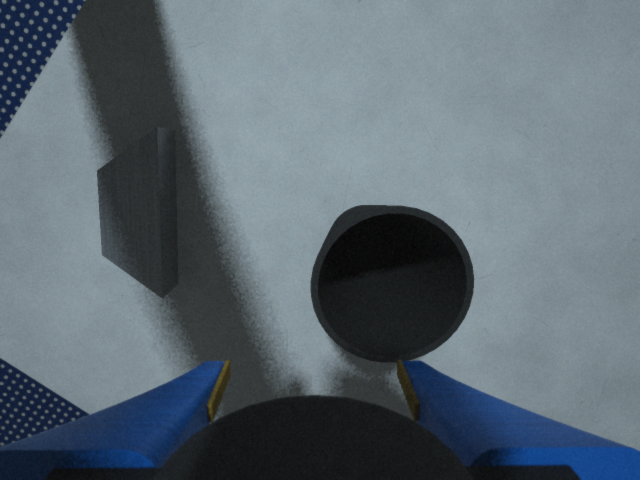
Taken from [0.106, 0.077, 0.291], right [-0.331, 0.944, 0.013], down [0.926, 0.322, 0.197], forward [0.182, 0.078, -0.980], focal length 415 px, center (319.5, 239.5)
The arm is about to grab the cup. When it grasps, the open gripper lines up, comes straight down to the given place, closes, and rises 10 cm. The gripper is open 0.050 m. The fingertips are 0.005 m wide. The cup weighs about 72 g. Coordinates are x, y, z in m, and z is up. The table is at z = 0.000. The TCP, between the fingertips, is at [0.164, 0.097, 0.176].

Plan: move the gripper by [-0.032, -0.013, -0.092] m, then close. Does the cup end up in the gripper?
No

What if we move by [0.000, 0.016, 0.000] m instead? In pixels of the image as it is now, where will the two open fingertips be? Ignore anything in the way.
[282, 383] and [446, 383]

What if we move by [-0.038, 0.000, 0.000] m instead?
[269, 250] and [445, 251]

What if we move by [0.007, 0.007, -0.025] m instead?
[257, 356] and [395, 356]

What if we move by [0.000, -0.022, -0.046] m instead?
[202, 294] and [325, 294]

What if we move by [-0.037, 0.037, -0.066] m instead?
[363, 247] and [474, 247]

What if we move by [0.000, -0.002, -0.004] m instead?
[228, 359] and [389, 358]

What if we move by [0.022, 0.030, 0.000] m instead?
[303, 456] and [461, 455]
